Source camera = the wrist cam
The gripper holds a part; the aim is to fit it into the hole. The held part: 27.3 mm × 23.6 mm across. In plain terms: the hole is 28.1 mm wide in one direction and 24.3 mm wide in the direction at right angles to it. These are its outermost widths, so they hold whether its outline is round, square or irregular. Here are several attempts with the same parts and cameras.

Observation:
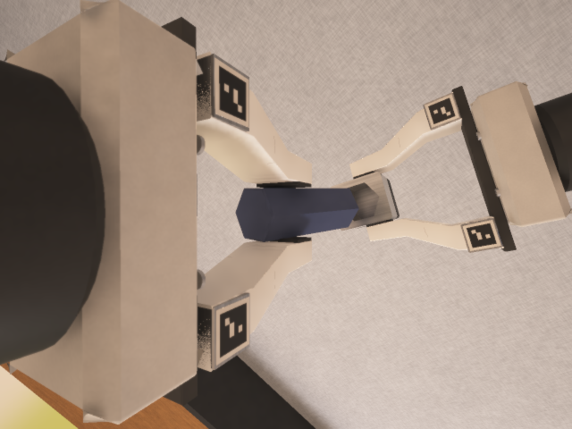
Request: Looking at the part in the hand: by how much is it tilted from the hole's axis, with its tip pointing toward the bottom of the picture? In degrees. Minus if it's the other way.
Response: -4
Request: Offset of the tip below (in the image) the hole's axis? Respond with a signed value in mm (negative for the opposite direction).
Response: 4
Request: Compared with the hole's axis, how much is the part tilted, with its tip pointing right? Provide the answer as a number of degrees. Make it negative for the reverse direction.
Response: 17
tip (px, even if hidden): x=340, y=207

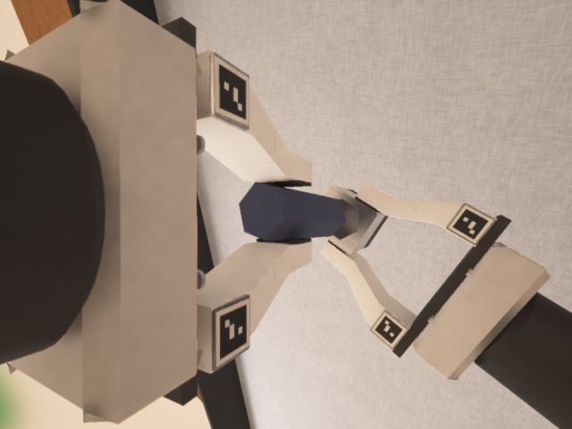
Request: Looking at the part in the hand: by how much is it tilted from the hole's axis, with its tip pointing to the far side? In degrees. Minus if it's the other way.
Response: -3
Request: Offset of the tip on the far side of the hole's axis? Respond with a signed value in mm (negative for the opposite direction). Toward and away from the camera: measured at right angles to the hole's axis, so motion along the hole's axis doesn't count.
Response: 4
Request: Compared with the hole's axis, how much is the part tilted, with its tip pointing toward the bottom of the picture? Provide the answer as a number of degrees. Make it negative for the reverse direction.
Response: 2
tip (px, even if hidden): x=327, y=215

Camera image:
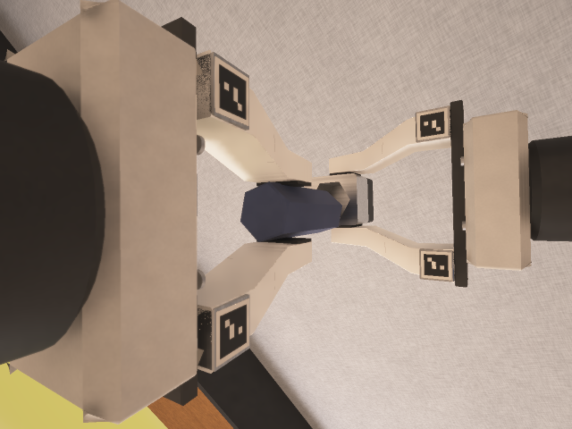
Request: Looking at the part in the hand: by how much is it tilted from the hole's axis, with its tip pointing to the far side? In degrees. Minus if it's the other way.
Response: 0
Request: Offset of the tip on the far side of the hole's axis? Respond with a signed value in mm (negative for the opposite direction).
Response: 0
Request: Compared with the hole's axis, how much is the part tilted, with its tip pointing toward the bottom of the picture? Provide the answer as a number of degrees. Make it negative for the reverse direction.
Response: 1
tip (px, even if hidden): x=323, y=212

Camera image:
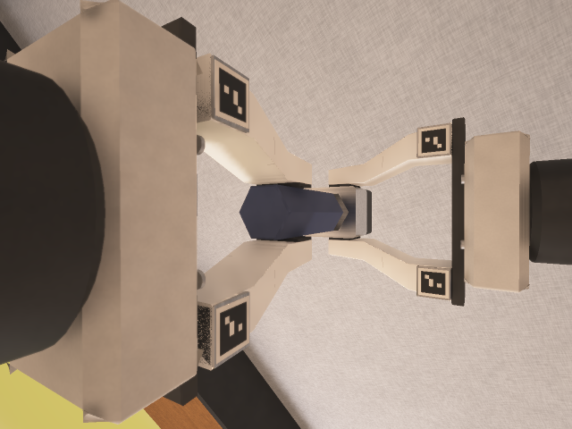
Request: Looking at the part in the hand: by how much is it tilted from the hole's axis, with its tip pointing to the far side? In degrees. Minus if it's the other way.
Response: 0
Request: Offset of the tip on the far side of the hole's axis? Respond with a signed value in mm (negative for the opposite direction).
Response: 0
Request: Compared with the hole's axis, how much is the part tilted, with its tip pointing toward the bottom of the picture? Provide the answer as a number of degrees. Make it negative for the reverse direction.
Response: 0
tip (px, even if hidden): x=323, y=212

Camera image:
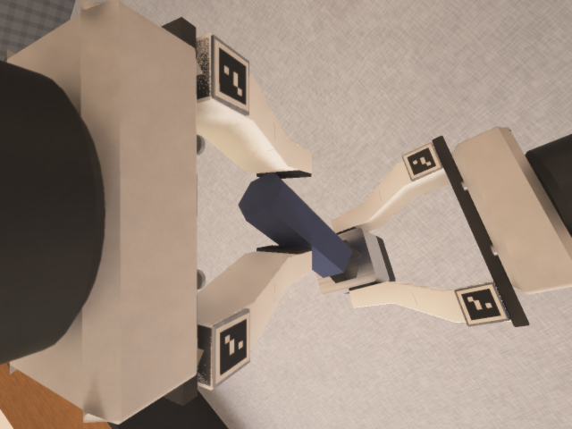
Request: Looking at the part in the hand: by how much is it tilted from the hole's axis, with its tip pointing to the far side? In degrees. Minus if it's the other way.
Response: -9
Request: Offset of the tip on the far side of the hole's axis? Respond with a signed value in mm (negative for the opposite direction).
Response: 2
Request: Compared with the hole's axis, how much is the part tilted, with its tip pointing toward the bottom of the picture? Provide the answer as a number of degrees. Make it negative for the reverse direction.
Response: 18
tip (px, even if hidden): x=332, y=258

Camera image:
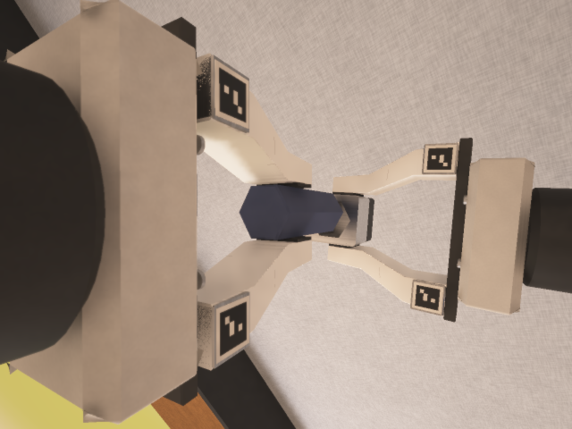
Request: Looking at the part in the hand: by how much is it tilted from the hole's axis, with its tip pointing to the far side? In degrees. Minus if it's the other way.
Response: 0
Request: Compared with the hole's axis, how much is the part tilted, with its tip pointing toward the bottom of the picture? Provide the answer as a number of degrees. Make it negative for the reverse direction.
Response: 0
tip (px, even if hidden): x=323, y=212

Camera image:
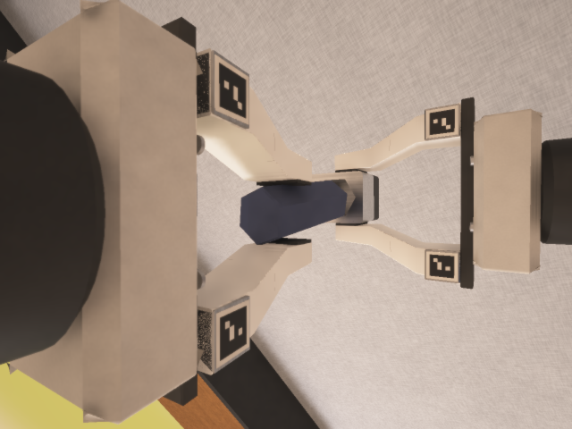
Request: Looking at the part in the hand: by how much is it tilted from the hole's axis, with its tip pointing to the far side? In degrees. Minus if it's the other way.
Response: -4
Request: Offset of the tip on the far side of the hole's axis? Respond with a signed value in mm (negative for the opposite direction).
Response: 0
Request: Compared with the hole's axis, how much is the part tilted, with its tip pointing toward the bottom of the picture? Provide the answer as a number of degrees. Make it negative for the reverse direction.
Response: -6
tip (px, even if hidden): x=329, y=201

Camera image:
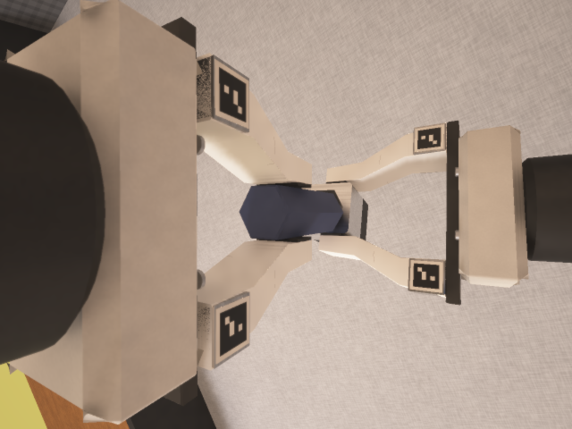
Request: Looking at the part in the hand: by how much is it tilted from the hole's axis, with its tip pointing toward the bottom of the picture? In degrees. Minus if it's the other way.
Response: -16
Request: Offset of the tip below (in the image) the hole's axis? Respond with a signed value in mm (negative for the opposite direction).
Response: 5
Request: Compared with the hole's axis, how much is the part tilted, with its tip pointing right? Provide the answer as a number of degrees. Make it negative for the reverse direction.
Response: 2
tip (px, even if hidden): x=323, y=212
